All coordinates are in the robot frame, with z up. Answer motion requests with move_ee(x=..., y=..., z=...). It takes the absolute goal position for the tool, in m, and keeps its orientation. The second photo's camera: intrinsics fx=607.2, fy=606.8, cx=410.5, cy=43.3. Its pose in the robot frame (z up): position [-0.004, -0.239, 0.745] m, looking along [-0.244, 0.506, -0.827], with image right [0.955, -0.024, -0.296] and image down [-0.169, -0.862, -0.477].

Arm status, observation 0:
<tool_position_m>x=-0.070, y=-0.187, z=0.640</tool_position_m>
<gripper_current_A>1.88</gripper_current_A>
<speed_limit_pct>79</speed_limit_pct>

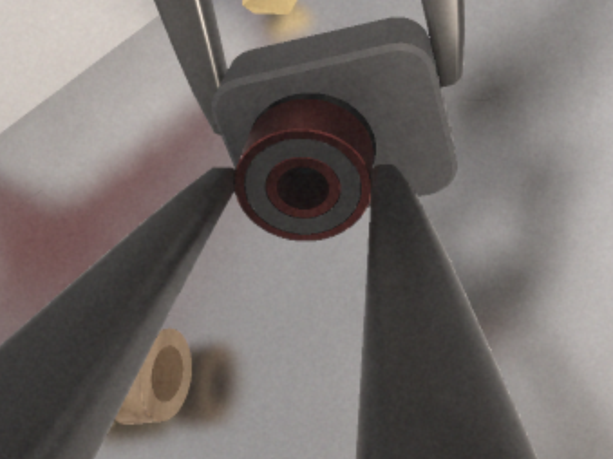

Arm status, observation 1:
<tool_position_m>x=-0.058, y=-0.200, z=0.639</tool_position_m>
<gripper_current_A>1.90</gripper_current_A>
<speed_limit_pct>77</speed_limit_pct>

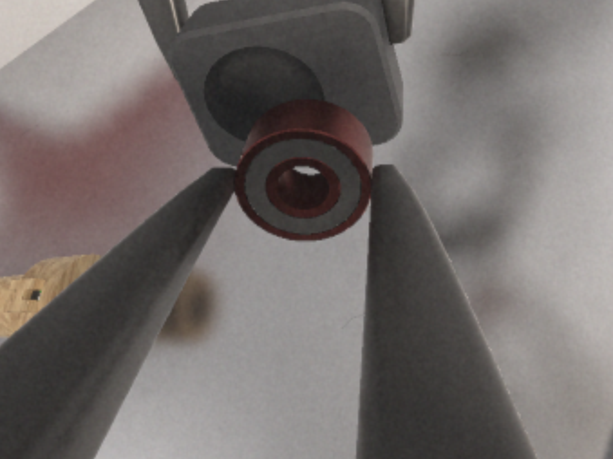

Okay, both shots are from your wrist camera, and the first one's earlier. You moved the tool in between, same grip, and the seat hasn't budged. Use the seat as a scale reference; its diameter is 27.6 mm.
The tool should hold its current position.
move_ee(x=-0.058, y=-0.200, z=0.639)

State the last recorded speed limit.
77%

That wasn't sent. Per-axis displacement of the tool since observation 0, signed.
x=0.012, y=-0.013, z=-0.001
